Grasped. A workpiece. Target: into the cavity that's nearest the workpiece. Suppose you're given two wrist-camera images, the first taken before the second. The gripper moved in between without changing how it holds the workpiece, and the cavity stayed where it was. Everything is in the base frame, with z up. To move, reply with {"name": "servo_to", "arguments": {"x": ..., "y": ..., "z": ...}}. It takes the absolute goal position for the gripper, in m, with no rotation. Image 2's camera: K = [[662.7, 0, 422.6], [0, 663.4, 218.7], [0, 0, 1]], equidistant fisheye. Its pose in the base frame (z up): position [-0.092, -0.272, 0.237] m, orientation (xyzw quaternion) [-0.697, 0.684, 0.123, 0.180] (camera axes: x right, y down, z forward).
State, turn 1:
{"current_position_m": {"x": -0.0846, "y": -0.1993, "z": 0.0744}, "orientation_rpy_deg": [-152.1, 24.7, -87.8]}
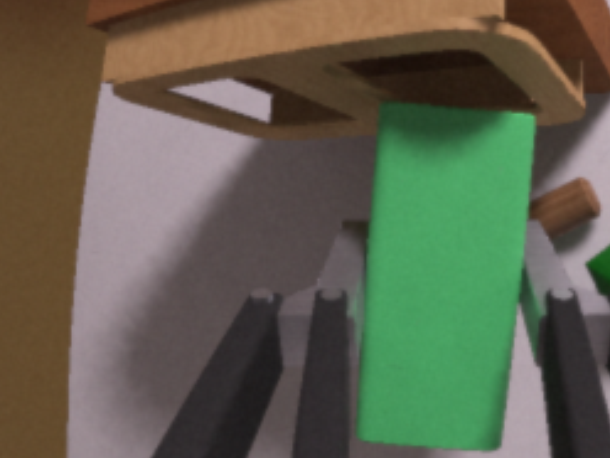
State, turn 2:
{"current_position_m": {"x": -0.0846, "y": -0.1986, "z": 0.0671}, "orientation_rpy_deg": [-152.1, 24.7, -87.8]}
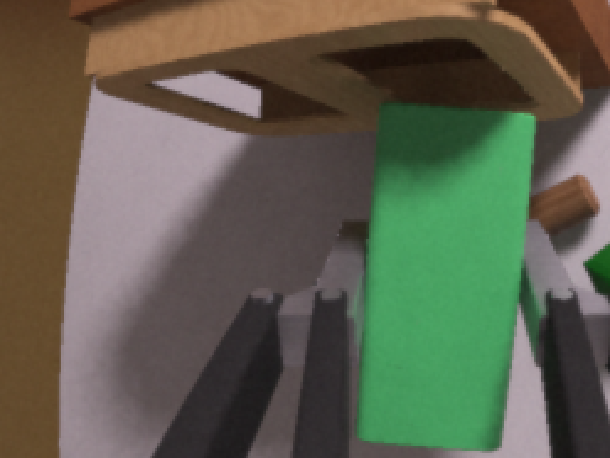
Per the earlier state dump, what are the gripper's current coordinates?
{"x": -0.0846, "y": -0.1986, "z": 0.0671}
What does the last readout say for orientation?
[-152.1, 24.7, -87.8]
